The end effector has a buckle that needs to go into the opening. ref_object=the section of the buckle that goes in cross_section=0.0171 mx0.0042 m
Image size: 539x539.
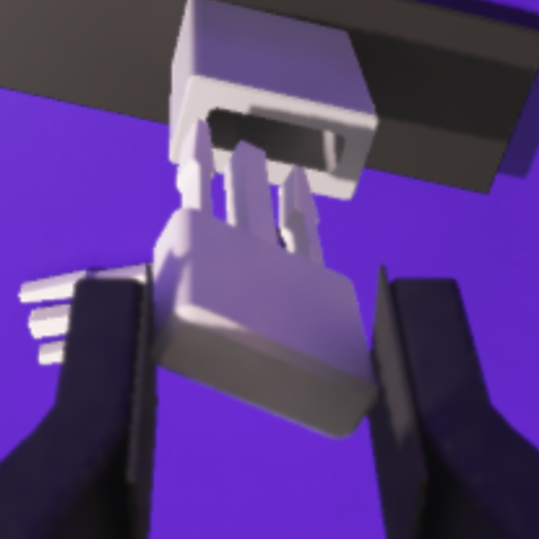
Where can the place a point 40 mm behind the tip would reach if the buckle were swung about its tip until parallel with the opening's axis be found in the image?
(262, 335)

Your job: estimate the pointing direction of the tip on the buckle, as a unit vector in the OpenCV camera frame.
[-0.02, -0.52, 0.86]

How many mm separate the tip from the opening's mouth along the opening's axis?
7.9 mm

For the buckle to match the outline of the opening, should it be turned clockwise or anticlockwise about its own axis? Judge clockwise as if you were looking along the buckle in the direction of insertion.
anticlockwise

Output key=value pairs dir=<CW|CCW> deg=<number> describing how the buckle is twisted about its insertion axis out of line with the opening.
dir=CW deg=14

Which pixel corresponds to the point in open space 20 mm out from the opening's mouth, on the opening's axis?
(284, 211)

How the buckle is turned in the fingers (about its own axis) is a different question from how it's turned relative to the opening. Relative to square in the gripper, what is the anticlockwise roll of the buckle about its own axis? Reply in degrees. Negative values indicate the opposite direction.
-28

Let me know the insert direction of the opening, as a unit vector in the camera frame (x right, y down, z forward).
[-0.02, -0.52, 0.86]

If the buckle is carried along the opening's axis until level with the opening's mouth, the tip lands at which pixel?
(241, 132)

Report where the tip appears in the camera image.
(244, 157)

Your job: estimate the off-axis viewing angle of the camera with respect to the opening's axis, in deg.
24°
